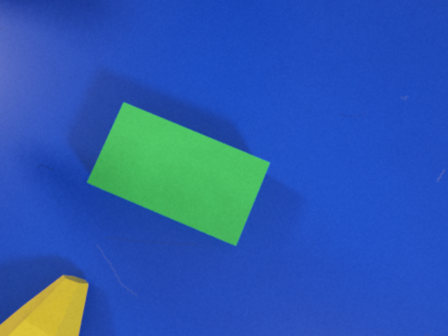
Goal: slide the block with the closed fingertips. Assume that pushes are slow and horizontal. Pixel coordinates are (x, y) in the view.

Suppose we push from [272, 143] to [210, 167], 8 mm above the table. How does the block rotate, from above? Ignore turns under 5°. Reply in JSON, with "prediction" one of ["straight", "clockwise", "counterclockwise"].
{"prediction": "clockwise"}
